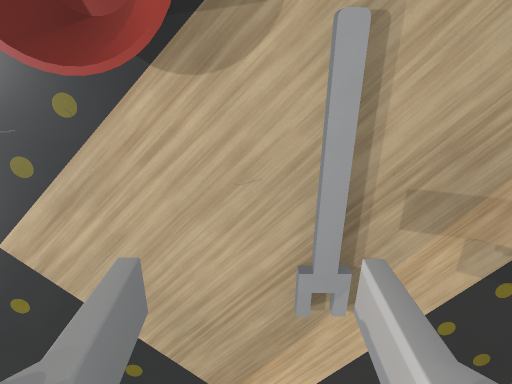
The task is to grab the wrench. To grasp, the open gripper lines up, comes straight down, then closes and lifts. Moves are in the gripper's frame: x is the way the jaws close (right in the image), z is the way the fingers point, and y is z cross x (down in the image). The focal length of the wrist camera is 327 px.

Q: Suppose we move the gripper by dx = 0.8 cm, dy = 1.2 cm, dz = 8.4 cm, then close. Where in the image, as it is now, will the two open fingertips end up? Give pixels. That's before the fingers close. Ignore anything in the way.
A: (207, 204) and (326, 205)

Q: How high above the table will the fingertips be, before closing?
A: 0.4 cm

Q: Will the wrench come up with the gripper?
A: No

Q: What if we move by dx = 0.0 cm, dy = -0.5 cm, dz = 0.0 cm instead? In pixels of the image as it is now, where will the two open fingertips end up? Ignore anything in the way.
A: (142, 274) and (360, 275)
